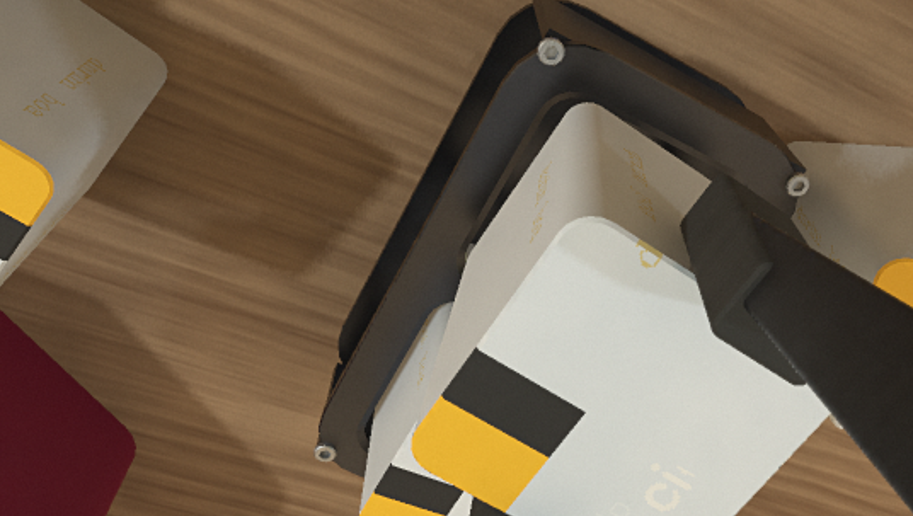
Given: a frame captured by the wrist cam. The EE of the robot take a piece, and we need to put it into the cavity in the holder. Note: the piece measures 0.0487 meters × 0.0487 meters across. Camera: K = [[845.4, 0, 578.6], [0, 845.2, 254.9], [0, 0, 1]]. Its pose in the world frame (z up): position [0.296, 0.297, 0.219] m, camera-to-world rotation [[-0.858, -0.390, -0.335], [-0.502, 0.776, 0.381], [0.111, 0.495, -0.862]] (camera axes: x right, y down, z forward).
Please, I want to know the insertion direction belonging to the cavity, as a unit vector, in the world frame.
[0.00, 0.00, -1.00]

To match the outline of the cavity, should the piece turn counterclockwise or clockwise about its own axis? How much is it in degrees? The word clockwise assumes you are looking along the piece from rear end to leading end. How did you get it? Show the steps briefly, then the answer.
Across its leading end, its midline runs from (518, 186) to (695, 298)
Matched to the cavity, that would run from (514, 193) to (699, 292)
So it's rolled about 4° clockwise
So: counterclockwise, 4°

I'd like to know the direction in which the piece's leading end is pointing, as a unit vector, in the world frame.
[-0.16, 0.05, -0.99]

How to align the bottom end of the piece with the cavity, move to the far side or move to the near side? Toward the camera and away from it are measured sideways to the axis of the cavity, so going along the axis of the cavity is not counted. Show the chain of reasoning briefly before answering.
Leading end at (609, 244), cavity at (602, 231)
Gap along the axis ≈ 15.9 mm
Pushed straight in, it lands at (599, 211)
Its miss has a component of 19.6 px to the near side
Scale that way ≈ 3.68 px/mm
Offset = 19.6 / 3.68 = 5.3 mm
So: far side

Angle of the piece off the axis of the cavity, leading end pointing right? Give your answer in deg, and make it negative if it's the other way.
4

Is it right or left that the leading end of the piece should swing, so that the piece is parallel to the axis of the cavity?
left

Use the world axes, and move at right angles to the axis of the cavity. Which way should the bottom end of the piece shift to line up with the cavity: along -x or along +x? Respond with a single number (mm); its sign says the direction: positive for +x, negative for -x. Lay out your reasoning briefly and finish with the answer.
Move right ≈ -0.7 mm, along [-0.70, -0.71, 0.00]
Move to the far side ≈ 5.3 mm, along [-0.71, 0.70, 0.00]
x: -0.7 × -0.7 + 5.3 × -0.71 = -3.3 mm
So: -3.3

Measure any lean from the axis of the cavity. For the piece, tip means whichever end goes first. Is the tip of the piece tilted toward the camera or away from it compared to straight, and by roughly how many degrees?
Away from the camera, 8°

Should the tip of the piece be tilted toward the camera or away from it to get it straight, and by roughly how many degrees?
Toward the camera, 8°

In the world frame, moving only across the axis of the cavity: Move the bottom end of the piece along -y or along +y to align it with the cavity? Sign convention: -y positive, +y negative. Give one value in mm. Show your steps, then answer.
Move right ≈ -0.7 mm, along [-0.70, -0.71, 0.00]
Move to the far side ≈ 5.3 mm, along [-0.71, 0.70, 0.00]
y: -0.7 × -0.71 + 5.3 × 0.7 = 4.2 mm
So: -4.2
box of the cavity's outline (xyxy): [454, 88, 751, 350]
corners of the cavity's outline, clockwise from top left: (561, 88), (751, 188), (636, 350), (454, 273)
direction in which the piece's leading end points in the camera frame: [0.00, -0.39, 0.92]
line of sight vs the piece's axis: 22°
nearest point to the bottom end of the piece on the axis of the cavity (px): (611, 264)
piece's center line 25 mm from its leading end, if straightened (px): (627, 306)
